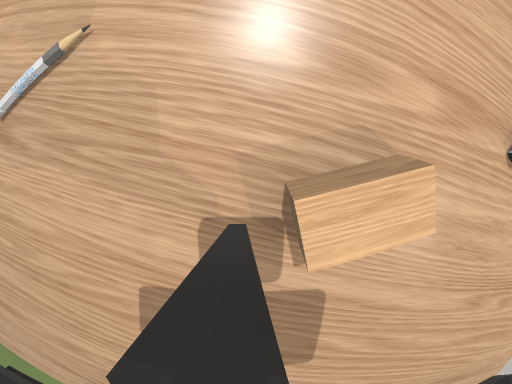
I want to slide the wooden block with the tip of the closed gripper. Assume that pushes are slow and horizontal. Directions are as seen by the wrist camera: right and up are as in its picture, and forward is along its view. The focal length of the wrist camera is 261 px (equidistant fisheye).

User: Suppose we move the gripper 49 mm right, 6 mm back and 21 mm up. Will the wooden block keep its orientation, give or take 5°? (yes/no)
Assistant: no

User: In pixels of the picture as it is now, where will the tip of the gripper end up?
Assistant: (335, 194)

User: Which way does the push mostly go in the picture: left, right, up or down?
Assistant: right

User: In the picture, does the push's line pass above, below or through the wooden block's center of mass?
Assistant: Above it

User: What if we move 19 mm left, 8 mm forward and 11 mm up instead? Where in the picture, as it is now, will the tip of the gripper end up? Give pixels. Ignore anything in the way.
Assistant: (204, 212)
